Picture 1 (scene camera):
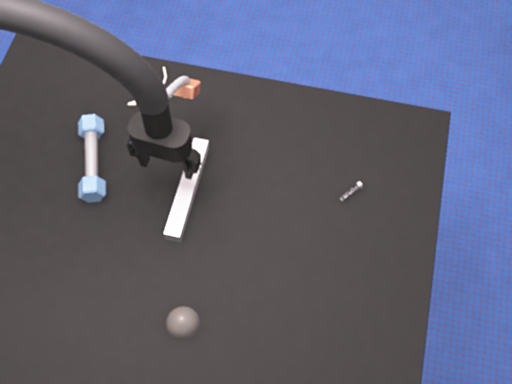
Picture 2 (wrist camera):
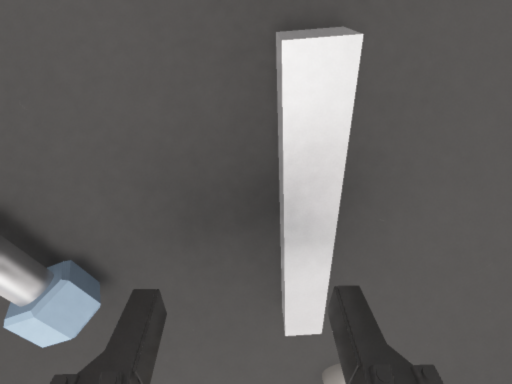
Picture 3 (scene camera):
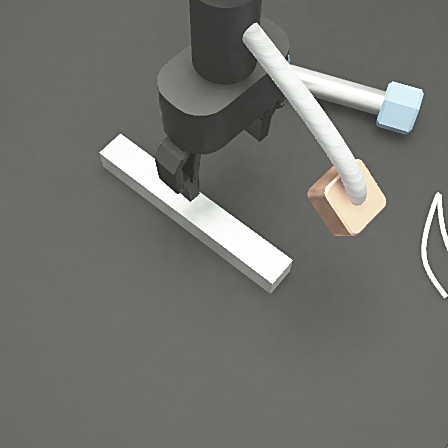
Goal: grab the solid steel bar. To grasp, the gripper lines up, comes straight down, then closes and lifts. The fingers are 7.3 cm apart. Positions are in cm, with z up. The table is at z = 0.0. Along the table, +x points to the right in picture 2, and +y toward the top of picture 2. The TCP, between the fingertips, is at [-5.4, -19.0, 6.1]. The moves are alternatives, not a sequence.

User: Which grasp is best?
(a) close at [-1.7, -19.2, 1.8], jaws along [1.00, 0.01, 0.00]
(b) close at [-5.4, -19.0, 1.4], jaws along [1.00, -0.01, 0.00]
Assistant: (a)

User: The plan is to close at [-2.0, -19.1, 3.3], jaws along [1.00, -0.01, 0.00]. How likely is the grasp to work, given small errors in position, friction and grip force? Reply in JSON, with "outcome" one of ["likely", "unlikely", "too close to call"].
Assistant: {"outcome": "unlikely"}

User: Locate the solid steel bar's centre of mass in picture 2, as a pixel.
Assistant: [305, 228]

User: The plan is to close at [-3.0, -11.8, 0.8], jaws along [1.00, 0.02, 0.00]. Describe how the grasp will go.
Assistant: It swings in the fingers, since they grip too far from its center of mass.

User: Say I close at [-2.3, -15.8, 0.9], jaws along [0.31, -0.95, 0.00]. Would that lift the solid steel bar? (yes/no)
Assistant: no

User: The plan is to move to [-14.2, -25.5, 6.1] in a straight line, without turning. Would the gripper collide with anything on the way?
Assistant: No
